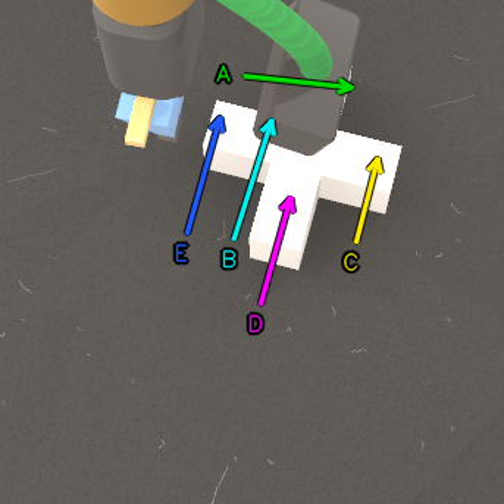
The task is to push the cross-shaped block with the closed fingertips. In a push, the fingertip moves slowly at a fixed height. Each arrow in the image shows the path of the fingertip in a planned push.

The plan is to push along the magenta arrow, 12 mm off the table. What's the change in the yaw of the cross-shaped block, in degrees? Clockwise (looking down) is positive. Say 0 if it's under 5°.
0
